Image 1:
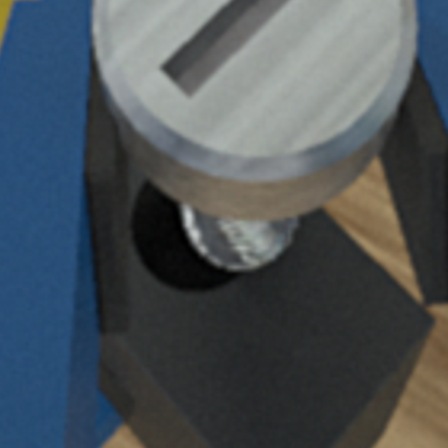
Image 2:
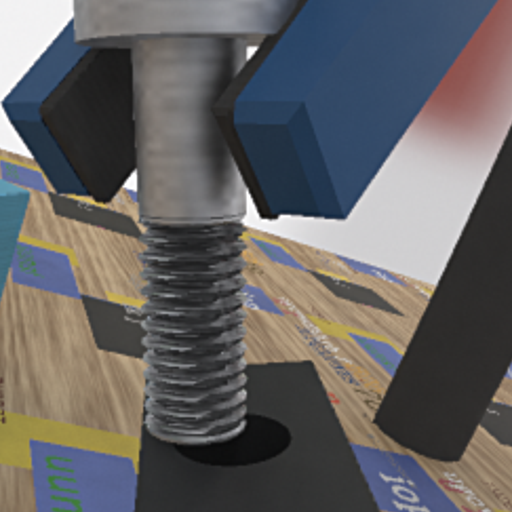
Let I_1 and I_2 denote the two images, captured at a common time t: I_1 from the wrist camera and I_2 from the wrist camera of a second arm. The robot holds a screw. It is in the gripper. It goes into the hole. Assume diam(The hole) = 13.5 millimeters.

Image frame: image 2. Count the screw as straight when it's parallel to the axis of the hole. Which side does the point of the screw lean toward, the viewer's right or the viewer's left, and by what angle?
The viewer's left, 2°
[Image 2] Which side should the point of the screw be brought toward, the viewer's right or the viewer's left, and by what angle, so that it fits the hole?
The viewer's right, 2°
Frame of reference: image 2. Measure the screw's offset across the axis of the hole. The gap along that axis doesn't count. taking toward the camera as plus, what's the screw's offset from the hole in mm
-2.3 mm
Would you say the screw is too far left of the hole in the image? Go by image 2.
Yes
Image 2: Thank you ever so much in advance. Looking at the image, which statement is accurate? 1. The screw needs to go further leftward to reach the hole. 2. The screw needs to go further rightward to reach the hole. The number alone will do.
2
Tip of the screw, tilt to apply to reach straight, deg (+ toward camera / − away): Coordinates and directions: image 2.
-3°
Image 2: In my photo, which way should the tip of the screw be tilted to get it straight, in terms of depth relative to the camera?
Away from the camera
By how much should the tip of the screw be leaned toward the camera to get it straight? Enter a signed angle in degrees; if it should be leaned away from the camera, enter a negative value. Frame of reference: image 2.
-3°
